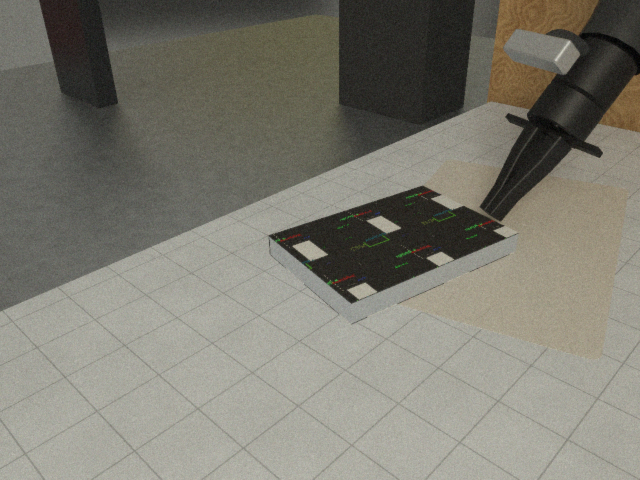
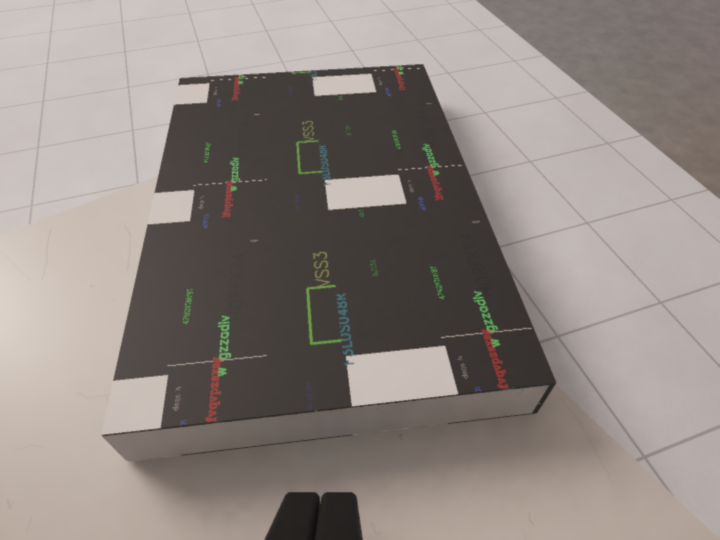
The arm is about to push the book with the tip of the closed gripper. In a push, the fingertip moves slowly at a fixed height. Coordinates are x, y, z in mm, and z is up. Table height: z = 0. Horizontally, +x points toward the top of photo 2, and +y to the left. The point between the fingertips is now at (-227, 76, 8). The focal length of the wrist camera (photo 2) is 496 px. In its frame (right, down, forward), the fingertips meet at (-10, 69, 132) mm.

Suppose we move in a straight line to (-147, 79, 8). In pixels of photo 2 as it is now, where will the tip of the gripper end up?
(324, 290)

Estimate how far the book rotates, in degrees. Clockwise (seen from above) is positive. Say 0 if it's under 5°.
0
